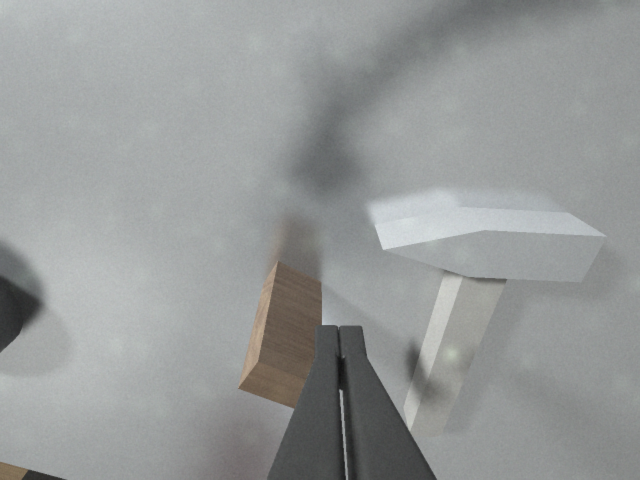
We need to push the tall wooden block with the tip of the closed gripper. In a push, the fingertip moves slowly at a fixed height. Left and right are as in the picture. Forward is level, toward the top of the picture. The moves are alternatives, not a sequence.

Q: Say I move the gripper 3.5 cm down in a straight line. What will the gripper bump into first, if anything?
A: Nothing

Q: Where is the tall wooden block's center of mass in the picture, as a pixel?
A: (287, 325)

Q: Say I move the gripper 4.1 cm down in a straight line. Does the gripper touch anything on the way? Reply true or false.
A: false

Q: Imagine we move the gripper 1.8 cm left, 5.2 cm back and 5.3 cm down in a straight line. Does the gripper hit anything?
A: Yes.
